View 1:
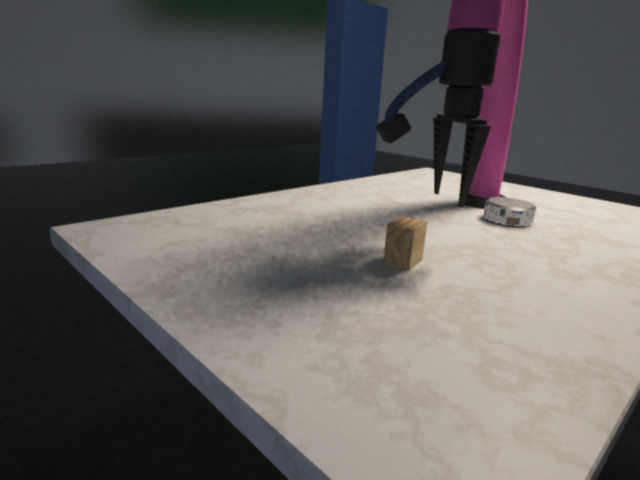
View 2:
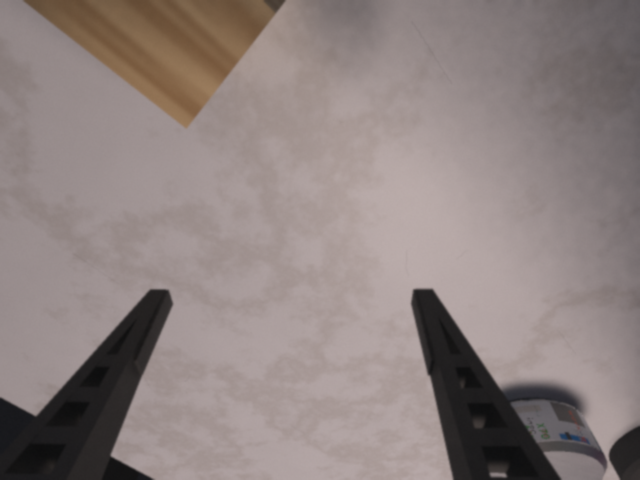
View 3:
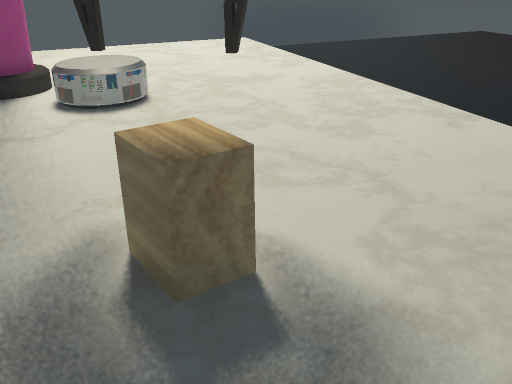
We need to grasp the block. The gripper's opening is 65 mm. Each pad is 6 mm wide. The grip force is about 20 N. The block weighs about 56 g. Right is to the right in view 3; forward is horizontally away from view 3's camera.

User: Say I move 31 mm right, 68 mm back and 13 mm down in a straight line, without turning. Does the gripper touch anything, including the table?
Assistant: No
